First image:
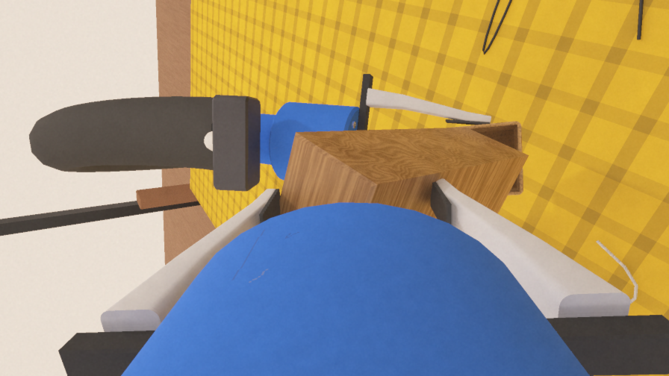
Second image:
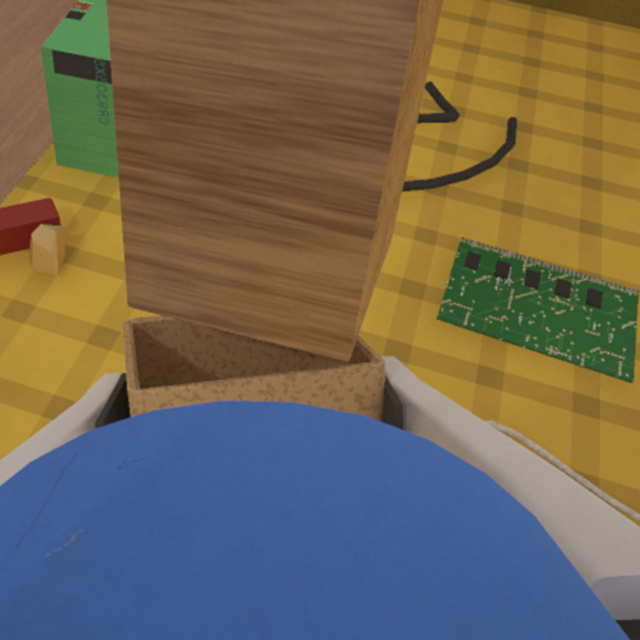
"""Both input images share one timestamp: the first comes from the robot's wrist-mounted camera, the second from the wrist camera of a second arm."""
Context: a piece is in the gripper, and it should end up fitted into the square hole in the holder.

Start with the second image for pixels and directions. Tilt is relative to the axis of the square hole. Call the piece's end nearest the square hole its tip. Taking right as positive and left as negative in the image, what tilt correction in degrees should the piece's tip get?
6°
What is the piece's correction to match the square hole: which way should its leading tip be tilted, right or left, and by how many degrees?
Right, 6 degrees
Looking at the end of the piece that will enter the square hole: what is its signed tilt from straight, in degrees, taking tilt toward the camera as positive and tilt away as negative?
-21°
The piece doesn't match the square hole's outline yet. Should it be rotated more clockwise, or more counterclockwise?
It should be rotated more counterclockwise.
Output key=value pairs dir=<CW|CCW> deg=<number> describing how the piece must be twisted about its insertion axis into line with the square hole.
dir=CCW deg=29
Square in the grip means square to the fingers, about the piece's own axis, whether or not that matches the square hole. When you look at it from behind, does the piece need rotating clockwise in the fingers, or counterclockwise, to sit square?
counterclockwise
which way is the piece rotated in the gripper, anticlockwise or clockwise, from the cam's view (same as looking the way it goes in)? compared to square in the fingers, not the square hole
clockwise
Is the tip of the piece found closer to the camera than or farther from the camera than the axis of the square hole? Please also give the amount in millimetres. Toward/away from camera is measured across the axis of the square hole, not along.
farther, 0.6 mm
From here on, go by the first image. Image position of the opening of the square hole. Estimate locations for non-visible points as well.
(482, 160)
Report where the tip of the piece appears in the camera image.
(481, 171)
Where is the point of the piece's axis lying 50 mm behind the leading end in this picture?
(442, 179)
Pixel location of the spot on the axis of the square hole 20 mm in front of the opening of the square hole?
(481, 160)
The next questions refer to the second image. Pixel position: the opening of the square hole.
(239, 338)
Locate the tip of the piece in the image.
(268, 276)
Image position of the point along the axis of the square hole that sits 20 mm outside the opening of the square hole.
(233, 241)
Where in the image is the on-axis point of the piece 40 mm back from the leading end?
(285, 73)
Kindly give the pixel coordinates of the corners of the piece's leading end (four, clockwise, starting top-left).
(210, 211), (383, 247), (342, 360), (136, 309)
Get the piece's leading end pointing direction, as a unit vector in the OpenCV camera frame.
[-0.03, 0.74, 0.67]
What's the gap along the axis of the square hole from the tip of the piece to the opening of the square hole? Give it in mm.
12.4 mm
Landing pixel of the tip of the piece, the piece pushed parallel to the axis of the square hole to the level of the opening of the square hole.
(270, 335)
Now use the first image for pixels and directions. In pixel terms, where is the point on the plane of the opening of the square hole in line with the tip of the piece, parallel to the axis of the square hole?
(482, 170)
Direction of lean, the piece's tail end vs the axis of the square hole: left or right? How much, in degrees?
left, 22 deg
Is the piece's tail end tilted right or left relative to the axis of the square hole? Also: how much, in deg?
left, 22 deg
